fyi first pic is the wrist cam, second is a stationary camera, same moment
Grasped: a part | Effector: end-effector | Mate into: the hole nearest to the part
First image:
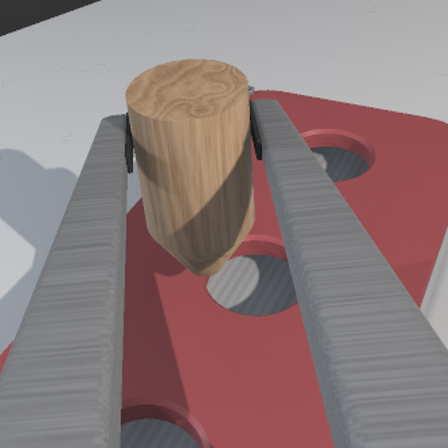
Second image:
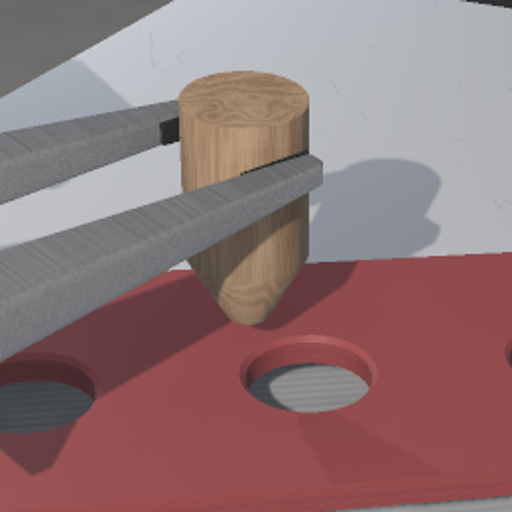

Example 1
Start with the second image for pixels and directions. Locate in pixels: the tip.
(248, 313)

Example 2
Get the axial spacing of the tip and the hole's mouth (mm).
13

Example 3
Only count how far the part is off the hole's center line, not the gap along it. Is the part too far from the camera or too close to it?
Too far from the camera, by 8 mm.

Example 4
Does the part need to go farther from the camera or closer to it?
Closer to the camera, by 8 mm.

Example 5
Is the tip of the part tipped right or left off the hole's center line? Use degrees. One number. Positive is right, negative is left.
0

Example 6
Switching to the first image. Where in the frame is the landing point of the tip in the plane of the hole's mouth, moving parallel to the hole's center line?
(208, 294)

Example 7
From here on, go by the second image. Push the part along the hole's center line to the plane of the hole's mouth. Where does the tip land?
(249, 356)

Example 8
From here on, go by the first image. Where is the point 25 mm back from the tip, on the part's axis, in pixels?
(198, 197)

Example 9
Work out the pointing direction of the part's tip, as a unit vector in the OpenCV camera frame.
[0.12, 0.84, 0.53]

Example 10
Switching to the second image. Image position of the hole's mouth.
(309, 372)

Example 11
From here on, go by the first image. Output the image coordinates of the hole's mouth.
(255, 272)

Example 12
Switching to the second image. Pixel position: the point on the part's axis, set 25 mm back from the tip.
(246, 226)

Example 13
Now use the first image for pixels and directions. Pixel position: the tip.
(205, 263)

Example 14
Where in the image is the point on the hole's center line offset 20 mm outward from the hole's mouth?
(252, 224)

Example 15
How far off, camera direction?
8 mm too close to the camera.

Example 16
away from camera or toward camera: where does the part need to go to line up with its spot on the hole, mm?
away from camera, 8 mm

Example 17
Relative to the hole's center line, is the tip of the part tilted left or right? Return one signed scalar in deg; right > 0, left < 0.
0
